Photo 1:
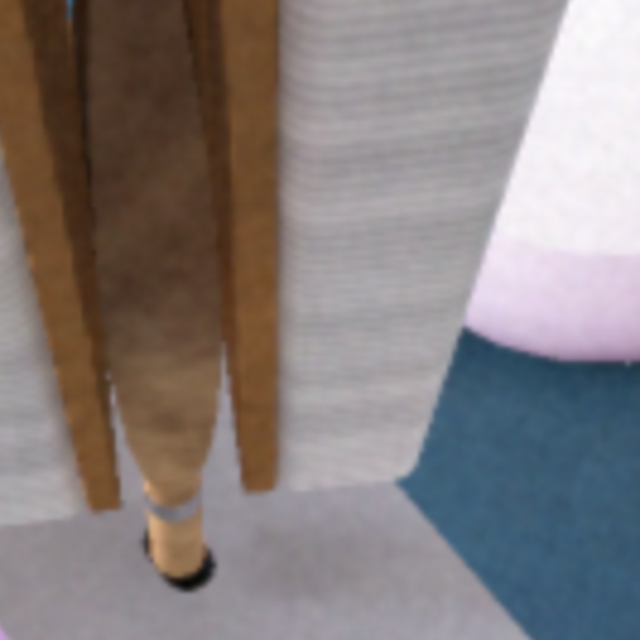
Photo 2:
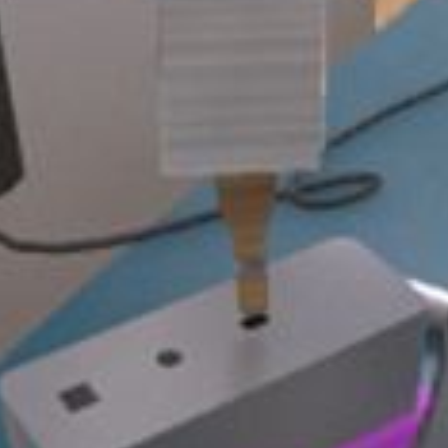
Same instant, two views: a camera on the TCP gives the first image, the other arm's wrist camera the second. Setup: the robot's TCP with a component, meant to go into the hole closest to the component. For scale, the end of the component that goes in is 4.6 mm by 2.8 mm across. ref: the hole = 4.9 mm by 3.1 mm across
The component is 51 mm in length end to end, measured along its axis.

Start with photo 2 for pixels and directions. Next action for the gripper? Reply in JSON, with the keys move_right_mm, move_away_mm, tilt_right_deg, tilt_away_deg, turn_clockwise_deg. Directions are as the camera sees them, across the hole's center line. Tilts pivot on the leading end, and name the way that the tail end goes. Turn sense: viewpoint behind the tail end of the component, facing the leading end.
{"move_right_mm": 0.1, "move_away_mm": 0.0, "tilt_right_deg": 2, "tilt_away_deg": 1, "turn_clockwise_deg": -29}
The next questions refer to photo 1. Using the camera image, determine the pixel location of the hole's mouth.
x=178, y=553
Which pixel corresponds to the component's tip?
x=176, y=538
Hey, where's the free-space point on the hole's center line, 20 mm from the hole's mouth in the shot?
x=156, y=383
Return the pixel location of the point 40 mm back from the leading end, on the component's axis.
x=139, y=95
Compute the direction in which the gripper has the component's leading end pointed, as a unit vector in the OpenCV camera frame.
[0.06, 0.39, 0.92]
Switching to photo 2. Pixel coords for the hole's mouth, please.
x=254, y=321
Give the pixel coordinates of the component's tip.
x=253, y=308
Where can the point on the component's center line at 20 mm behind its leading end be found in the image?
x=246, y=199
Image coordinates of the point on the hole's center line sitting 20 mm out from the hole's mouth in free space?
x=252, y=212
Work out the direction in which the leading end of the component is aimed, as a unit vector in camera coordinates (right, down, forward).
[0.01, 0.79, 0.61]
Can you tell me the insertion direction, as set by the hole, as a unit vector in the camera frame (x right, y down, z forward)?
[-0.02, 0.80, 0.59]
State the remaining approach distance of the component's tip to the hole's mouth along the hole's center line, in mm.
2 mm
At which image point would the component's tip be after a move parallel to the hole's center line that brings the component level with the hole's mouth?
x=253, y=321
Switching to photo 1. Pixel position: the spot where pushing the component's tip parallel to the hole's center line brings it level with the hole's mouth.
x=178, y=555
